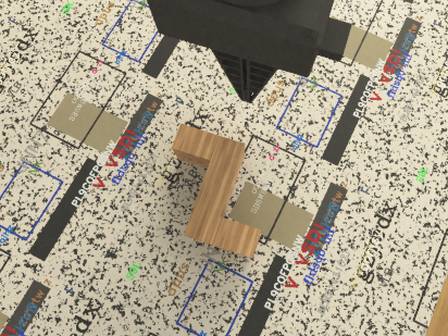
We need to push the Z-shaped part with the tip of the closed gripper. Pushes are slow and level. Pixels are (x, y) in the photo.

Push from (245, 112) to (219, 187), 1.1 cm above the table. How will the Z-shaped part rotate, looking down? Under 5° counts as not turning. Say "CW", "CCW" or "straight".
straight
